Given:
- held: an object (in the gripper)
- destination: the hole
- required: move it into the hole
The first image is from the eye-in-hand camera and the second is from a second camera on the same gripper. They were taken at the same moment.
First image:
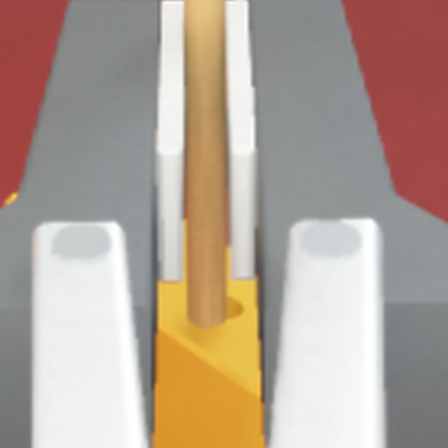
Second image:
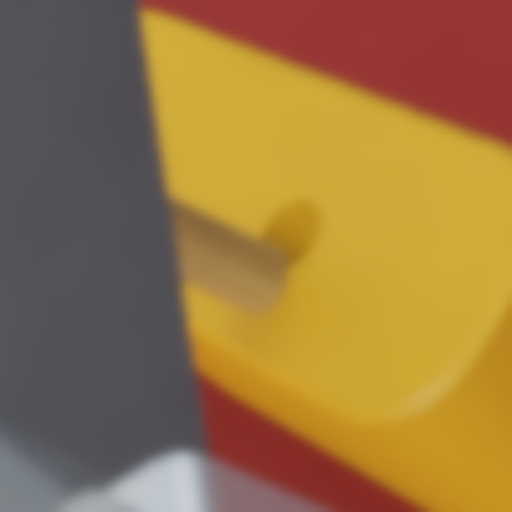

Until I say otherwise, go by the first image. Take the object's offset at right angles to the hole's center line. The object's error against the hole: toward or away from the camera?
Toward
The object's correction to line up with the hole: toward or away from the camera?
Away
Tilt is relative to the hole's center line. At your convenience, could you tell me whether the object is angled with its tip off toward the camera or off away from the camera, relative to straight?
Away
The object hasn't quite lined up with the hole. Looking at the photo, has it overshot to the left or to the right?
It has overshot to the left.
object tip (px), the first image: [207, 316]
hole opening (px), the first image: [221, 306]
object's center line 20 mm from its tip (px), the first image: [206, 149]
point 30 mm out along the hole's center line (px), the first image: [260, 42]
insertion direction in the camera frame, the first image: [-0.13, 0.95, 0.28]
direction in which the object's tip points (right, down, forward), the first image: [0.01, 0.93, 0.37]
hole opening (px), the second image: [289, 235]
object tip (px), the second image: [266, 282]
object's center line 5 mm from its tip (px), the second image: [202, 250]
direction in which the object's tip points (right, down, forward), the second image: [0.78, 0.46, 0.42]
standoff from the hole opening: 0.5 mm
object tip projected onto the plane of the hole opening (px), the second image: [271, 285]
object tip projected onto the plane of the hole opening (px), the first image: [207, 320]
